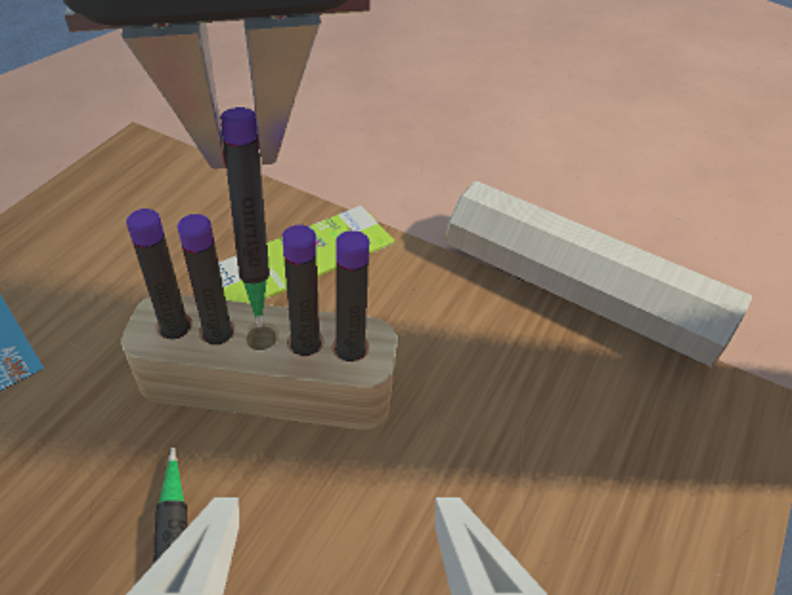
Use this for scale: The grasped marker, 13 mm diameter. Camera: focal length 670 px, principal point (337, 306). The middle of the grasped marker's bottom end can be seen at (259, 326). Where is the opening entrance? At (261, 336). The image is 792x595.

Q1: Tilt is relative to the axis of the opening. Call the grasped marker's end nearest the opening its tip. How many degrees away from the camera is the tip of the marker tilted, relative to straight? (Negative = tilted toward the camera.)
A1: -12°
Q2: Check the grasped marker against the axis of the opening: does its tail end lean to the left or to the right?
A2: right
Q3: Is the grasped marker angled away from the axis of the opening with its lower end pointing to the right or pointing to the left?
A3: left
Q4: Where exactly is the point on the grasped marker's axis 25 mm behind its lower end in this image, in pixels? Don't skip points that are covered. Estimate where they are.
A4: (254, 280)
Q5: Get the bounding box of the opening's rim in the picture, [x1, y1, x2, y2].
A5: [245, 324, 276, 348]
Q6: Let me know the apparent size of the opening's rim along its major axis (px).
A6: 31
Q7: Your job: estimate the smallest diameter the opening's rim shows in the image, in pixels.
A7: 24
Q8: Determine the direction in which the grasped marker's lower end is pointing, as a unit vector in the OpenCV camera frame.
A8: [0.01, 0.80, 0.60]
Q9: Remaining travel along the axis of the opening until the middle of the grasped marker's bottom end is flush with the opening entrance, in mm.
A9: 8.0 mm
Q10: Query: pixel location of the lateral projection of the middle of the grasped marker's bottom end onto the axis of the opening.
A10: (259, 325)
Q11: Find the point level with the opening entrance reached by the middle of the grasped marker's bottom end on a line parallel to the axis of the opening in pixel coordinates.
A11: (261, 337)
